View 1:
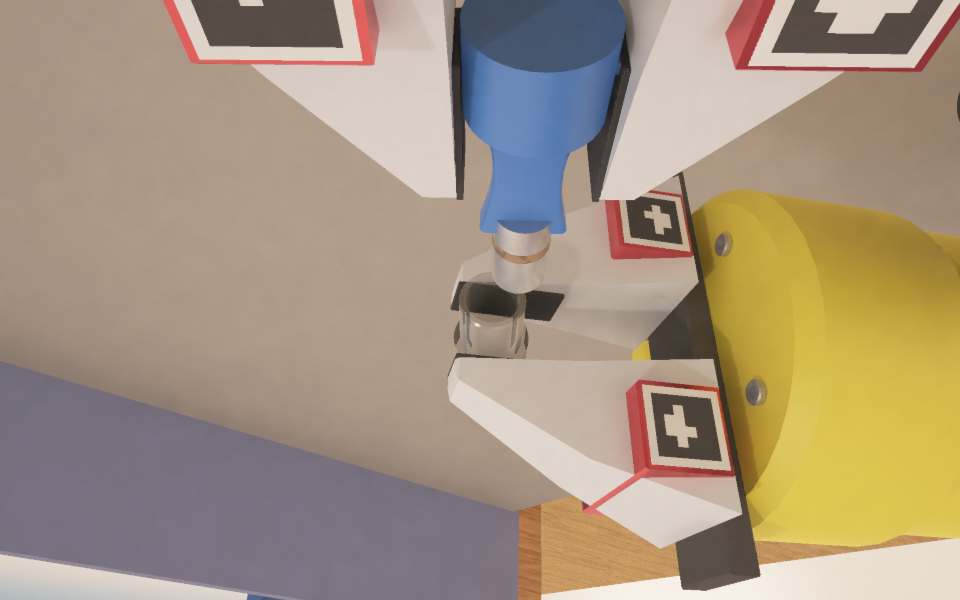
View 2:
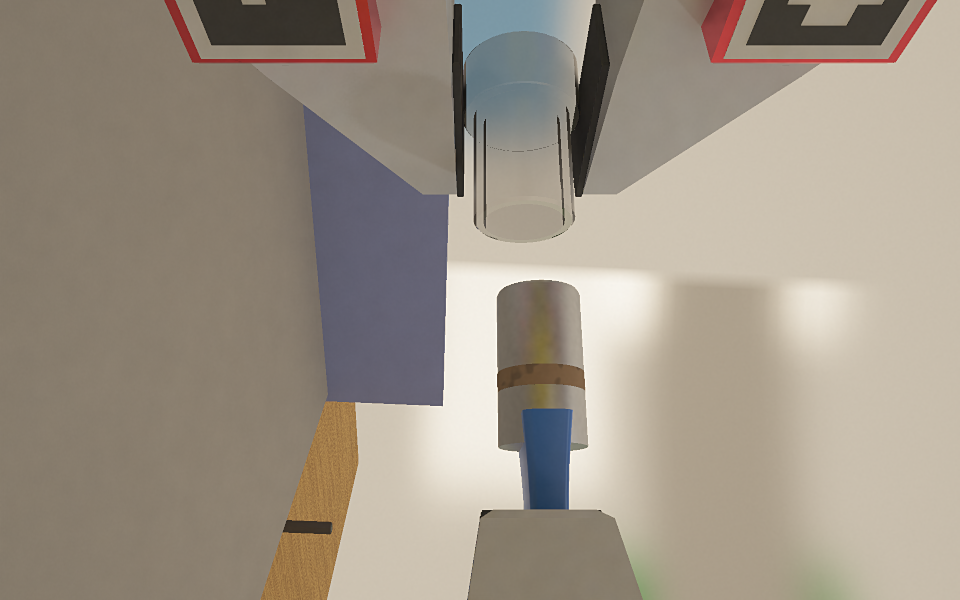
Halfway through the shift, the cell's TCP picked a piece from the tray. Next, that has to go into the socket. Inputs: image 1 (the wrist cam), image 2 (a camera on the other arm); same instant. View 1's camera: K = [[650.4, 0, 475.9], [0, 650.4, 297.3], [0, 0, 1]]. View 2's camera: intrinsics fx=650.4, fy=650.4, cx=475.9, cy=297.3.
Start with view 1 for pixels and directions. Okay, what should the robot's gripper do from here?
Move the piece 4.4 mm left and 0.8 mm away from the camera. Then slide it straight in.
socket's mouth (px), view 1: [492, 299]
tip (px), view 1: [517, 271]
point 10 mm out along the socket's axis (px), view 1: [493, 270]
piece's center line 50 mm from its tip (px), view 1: [541, 29]
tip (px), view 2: [537, 293]
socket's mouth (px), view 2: [524, 223]
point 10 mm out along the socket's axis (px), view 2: [526, 295]
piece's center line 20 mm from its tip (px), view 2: [543, 468]
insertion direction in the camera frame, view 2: [0.00, -0.94, 0.34]
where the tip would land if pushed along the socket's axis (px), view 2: [534, 207]
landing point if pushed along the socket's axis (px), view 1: [514, 304]
